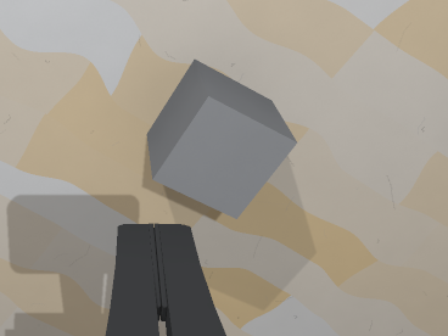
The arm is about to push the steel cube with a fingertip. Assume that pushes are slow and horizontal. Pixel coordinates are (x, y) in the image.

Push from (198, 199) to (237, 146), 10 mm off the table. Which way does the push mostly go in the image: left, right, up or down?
up

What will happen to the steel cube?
It slides, and turns counterclockwise by about 30° (seen from above).
